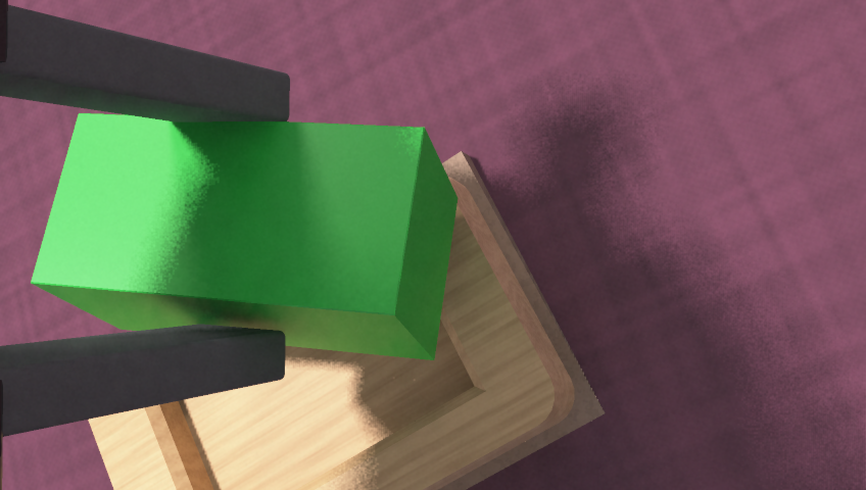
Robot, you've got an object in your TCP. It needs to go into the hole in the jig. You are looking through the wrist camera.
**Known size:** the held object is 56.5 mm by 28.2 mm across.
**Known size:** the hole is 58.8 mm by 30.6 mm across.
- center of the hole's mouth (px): (297, 388)
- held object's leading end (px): (287, 264)
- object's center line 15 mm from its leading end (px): (255, 235)
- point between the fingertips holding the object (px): (247, 226)
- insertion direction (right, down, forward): [0.38, 0.13, 0.92]
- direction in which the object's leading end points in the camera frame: [0.20, 0.33, 0.92]
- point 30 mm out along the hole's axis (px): (197, 389)
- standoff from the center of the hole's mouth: 10.2 mm
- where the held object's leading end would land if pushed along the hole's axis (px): (316, 271)
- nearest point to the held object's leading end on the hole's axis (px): (267, 389)
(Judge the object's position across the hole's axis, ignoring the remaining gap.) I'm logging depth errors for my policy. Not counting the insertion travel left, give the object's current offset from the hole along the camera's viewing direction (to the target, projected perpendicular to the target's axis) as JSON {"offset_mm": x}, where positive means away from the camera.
{"offset_mm": -1.1}
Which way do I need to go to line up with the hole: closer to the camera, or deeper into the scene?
Deeper into the scene.
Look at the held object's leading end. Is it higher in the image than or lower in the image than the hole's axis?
higher
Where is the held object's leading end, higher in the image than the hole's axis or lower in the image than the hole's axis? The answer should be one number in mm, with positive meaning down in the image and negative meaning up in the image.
-21.4
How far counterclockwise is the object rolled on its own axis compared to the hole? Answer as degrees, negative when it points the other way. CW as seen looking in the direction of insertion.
-33
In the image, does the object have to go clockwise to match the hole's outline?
No.
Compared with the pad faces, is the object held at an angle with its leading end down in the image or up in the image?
down
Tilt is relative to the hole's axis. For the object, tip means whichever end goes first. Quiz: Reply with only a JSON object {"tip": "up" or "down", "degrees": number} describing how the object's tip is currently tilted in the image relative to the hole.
{"tip": "down", "degrees": 13}
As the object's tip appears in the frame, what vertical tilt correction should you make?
Tip tilted up
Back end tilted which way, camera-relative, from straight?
Toward the camera.
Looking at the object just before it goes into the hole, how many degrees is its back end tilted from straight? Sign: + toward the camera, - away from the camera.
+9°
